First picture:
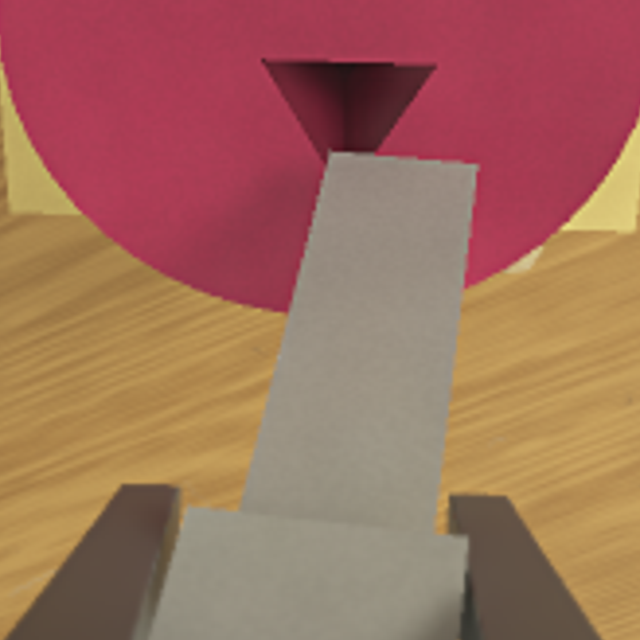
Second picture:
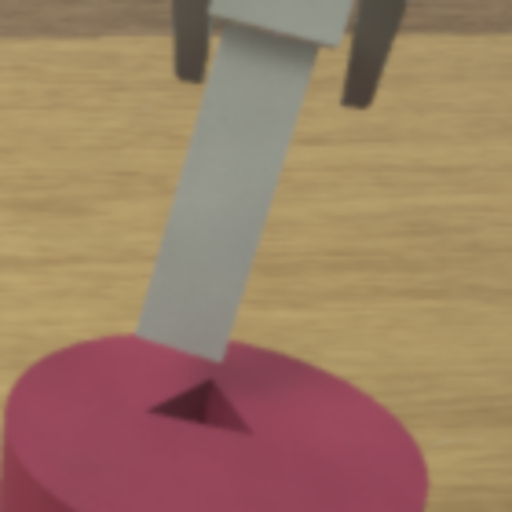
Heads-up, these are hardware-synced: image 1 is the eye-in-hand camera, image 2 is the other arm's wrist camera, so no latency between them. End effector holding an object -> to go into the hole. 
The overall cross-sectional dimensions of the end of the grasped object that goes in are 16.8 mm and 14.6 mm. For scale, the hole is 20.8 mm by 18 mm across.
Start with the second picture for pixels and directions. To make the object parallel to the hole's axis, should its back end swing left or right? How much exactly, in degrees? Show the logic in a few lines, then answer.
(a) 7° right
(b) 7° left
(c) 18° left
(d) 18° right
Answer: Tip at (180, 339)
50 mm back along its center line: (252, 99)
If it were straight, that would be at (216, 99)
The difference has a component of 35.3 px right
At about 5.68 px/mm, that's 35.3 / 5.68 = 6.2 mm
Its back end leans asin(6.2 / 50) = 7° that way, so its tip points left
So: b
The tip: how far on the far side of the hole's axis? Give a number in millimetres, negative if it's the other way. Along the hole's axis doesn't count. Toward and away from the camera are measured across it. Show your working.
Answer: The second picture: tip at (180, 339), hole at (203, 408)
The first picture: tip at (401, 193), hole at (347, 108)
Let g be the gap along the axis, d the offset away from the second picture's camera, and s the offset to the right in the second picture
s ≈ -6.1 mm
In the second picture it looks 12.2 mm out along the axis: 0.86 g + 0.51 d + 0.01 s = 12.2
In the first picture it looks 9.7 mm out along the axis: 0.43 g + 0.9 d + 0.03 s = 9.7
Solving: g = 10.8 mm, d = 5.8 mm
So: 5.8
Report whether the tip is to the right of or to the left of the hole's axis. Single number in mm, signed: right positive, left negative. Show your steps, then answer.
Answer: Tip at (180, 339), hole at (203, 408)
Gap along the axis ≈ 10.7 mm
Pushed straight in, it lands at (173, 386)
Its miss has a component of 32.7 px left
Scale that way ≈ 5.34 px/mm
Offset = 32.7 / 5.34 = 6.1 mm
So: -6.1
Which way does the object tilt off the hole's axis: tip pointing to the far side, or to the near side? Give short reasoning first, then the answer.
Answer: If it were straight, the object would be seen about 62° from end-on
It's seen about 66° from end-on
Its back end leans 66 - 62 = 4° to the far side, so its tip points to the near side
So: near side
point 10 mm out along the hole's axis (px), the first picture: (347, 146)
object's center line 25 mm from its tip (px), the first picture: (377, 324)
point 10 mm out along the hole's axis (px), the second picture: (210, 362)
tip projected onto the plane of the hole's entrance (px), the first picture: (399, 151)
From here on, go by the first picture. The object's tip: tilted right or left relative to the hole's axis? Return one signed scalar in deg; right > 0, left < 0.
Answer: 7
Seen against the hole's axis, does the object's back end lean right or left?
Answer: left
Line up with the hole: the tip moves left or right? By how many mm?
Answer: 6.1 mm left
